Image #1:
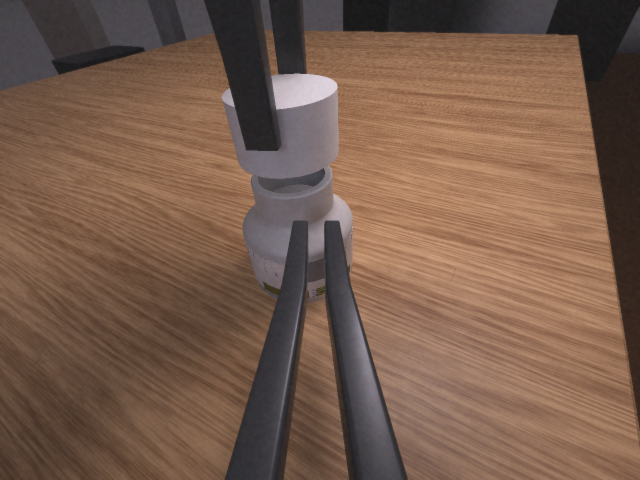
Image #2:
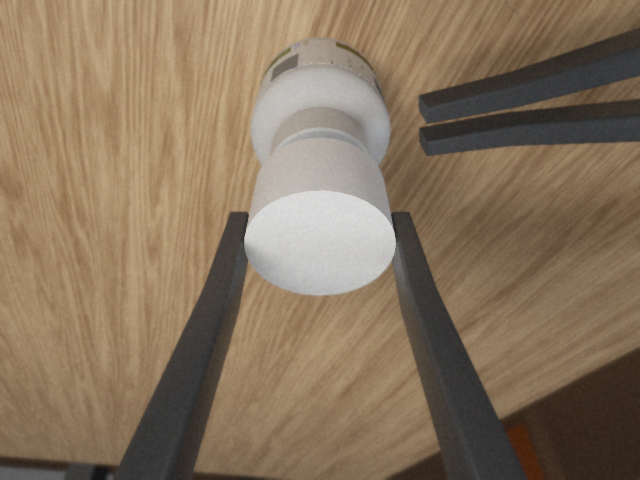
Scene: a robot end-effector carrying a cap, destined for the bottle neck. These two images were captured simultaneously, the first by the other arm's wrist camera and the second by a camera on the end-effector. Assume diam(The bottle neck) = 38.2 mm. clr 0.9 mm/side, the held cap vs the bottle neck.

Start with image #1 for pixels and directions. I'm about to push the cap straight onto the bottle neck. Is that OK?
Yes. It's lined up and straight, so slide it straight on.
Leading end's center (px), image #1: (288, 153)
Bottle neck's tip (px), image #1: (291, 174)
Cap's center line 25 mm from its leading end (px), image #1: (280, 92)
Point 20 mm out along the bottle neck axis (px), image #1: (285, 132)
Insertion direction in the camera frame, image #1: [0.07, 0.74, 0.67]
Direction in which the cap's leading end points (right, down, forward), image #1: [0.06, 0.74, 0.67]
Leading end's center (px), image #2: (319, 194)
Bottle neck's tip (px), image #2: (320, 176)
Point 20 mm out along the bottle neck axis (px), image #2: (321, 212)
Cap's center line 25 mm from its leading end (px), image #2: (319, 247)
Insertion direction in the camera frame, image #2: [0.00, -0.71, 0.70]
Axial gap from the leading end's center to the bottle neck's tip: 10.5 mm
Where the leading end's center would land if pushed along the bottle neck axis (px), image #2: (319, 176)
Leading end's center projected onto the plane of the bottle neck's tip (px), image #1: (291, 174)
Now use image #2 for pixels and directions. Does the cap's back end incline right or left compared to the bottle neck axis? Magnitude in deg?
0 deg
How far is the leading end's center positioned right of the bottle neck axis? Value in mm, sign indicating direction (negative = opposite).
-0.3
